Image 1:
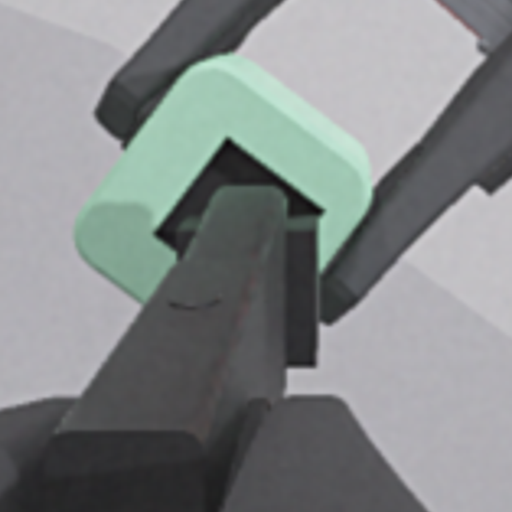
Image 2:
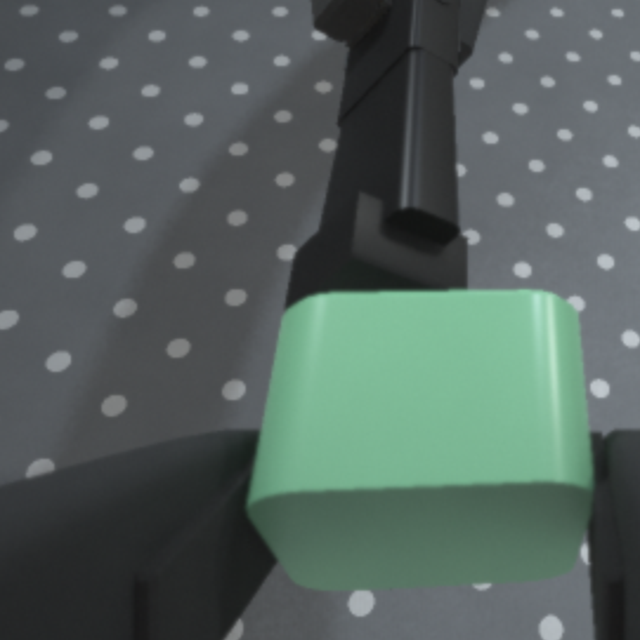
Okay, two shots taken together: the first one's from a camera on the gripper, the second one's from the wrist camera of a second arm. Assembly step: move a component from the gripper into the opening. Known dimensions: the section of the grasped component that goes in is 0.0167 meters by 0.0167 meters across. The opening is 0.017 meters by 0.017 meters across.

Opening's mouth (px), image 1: (239, 222)
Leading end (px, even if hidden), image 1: (253, 280)
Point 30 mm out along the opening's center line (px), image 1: (210, 276)
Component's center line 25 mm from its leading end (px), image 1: (232, 339)
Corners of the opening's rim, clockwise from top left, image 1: (227, 135), (326, 210), (251, 309), (151, 234)
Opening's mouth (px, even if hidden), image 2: (414, 361)
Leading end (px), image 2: (375, 306)
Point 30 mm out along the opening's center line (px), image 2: (426, 167)
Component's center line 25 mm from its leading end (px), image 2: (389, 158)
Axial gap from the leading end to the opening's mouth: 9.2 mm
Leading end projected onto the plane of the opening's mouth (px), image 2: (368, 373)
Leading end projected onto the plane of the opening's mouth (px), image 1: (260, 263)
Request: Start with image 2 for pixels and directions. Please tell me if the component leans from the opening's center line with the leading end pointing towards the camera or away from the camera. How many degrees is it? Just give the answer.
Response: 0°
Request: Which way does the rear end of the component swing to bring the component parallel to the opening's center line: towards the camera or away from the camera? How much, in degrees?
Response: 0°
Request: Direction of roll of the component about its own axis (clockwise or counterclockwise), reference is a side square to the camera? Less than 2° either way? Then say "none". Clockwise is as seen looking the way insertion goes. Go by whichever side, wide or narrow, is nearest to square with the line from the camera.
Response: Counterclockwise
